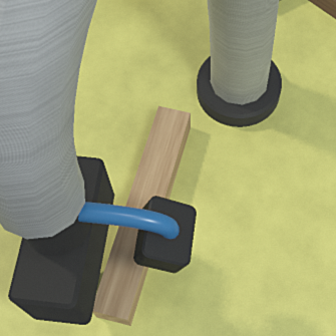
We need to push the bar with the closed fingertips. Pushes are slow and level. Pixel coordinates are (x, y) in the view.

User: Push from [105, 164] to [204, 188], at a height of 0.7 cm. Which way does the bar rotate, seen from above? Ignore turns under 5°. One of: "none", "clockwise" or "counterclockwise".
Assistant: clockwise
